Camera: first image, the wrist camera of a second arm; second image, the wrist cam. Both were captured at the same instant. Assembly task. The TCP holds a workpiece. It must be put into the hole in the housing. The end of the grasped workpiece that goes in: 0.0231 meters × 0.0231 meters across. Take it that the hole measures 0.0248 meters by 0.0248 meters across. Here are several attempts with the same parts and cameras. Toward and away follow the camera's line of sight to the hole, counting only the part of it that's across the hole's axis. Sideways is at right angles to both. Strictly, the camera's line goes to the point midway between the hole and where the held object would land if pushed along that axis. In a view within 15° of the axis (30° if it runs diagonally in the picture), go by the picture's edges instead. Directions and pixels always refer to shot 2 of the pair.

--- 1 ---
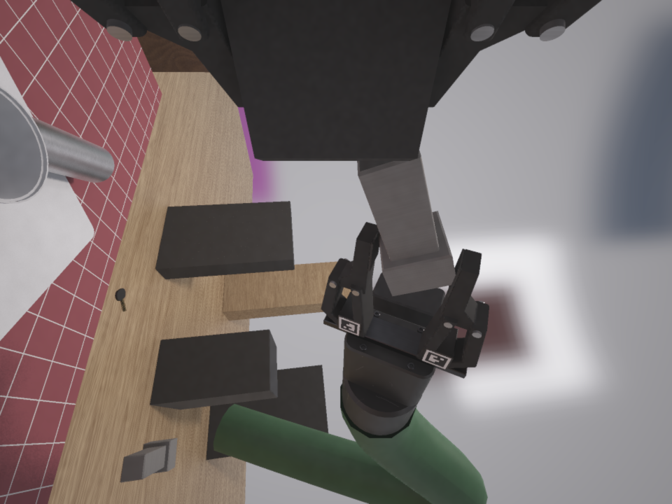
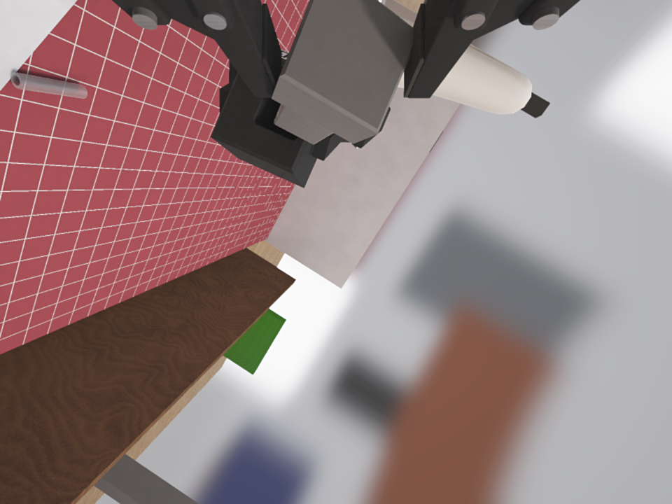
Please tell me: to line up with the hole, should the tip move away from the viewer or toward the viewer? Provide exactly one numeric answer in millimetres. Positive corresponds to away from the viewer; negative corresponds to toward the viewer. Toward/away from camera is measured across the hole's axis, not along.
8.4

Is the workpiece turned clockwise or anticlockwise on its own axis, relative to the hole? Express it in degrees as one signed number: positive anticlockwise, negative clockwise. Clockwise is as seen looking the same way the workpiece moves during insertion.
1

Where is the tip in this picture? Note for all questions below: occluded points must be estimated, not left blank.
(302, 113)

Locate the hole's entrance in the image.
(283, 109)

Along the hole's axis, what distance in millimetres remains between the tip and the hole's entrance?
6.2 mm

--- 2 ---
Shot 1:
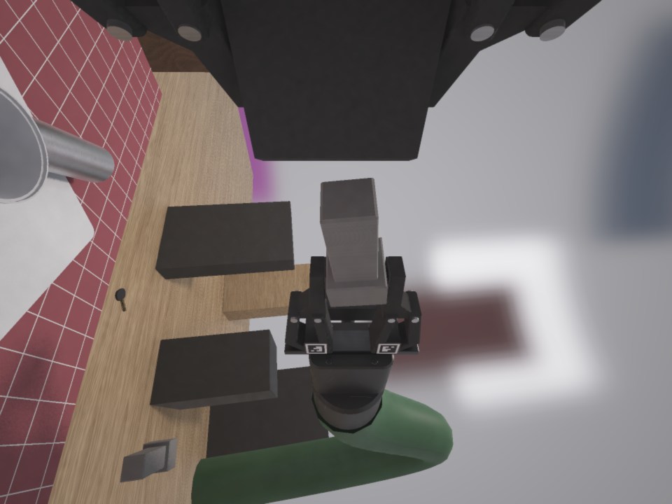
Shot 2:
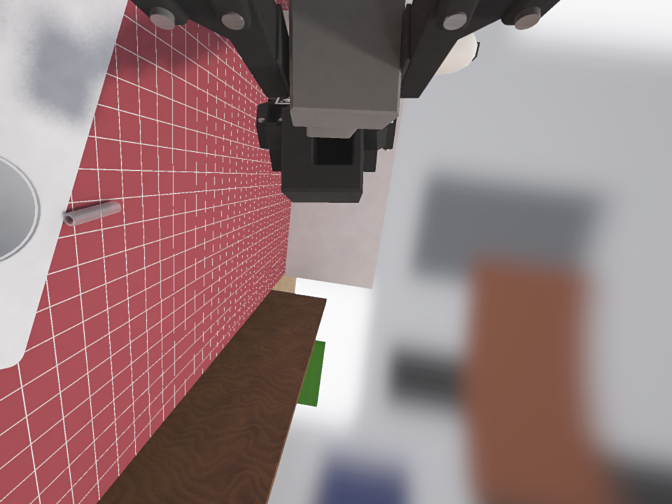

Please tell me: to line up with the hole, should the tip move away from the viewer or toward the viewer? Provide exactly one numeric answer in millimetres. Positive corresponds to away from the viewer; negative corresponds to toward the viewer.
-7.0

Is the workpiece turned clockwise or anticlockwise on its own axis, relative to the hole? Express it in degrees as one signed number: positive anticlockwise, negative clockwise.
0

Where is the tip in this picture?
(328, 114)

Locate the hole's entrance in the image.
(333, 143)

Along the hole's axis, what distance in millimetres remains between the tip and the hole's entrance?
24.3 mm

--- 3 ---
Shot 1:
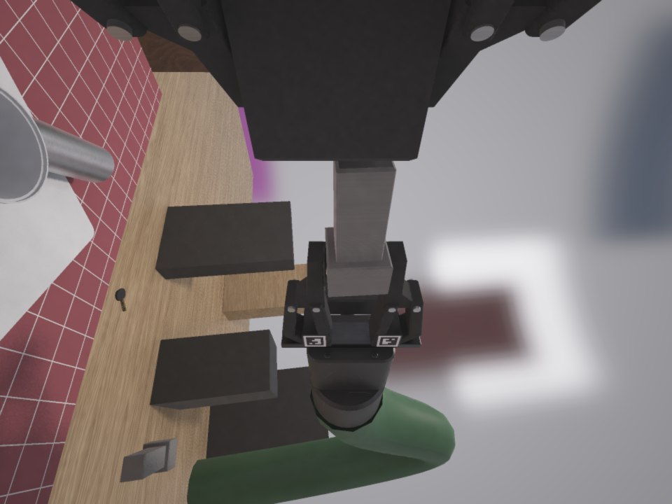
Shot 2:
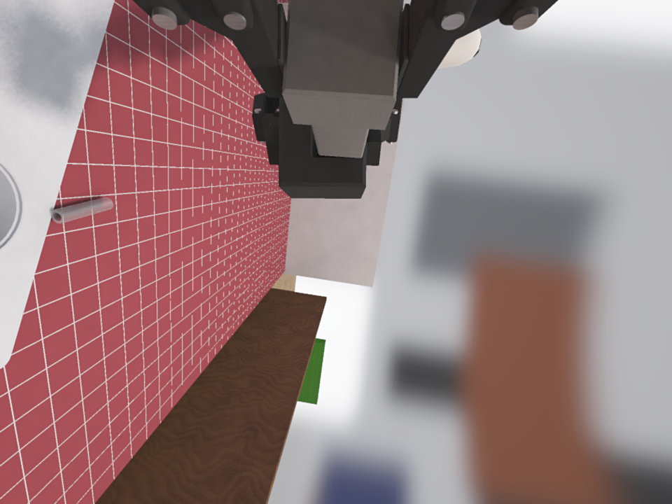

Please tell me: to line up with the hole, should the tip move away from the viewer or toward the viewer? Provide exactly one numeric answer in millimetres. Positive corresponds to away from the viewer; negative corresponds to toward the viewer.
4.3

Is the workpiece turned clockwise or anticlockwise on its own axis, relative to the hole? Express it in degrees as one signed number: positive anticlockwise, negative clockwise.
-4

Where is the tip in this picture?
(341, 135)

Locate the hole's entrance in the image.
(334, 134)

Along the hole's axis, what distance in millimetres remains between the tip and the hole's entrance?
11.1 mm

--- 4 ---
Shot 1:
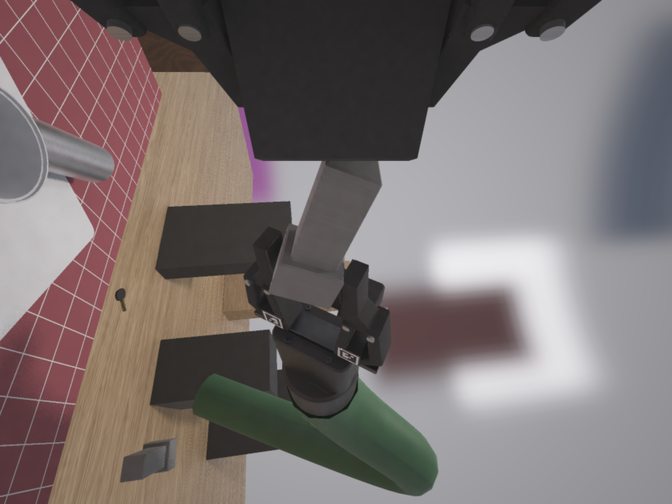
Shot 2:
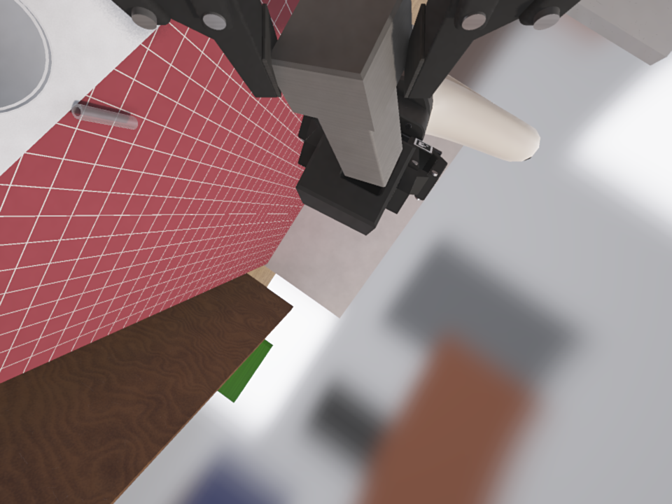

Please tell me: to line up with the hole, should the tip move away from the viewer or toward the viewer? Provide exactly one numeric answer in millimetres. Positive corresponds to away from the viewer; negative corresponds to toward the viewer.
1.7

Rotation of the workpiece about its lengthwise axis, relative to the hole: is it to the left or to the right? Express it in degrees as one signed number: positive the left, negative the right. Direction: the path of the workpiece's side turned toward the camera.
-3

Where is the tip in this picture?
(373, 162)

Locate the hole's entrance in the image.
(369, 166)

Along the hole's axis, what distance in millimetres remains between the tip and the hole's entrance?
12.2 mm

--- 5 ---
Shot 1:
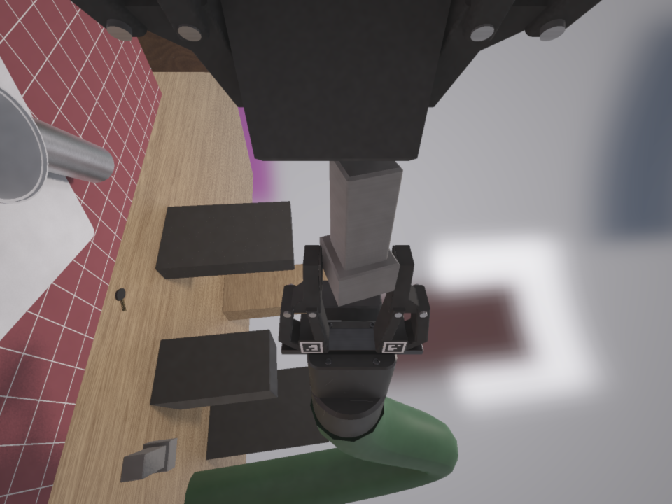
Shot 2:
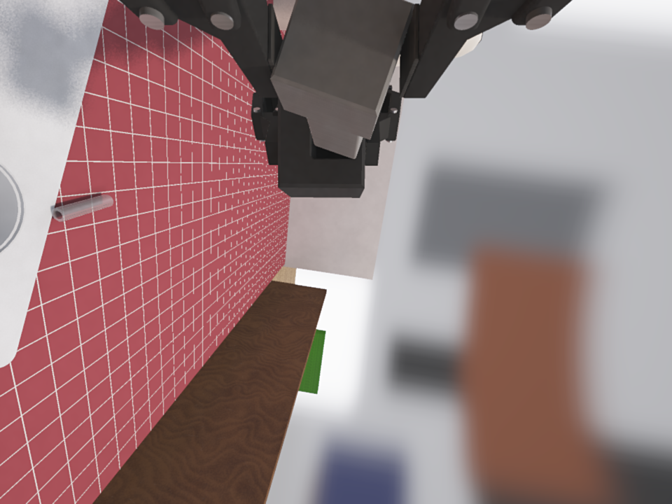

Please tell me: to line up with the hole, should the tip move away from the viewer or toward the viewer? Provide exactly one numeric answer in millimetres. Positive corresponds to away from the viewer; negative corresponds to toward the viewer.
1.8

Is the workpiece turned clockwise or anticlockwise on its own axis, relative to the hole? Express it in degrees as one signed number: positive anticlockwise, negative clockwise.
-19

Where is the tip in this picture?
(341, 131)

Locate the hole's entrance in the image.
(333, 135)

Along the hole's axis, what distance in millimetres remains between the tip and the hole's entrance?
11.5 mm
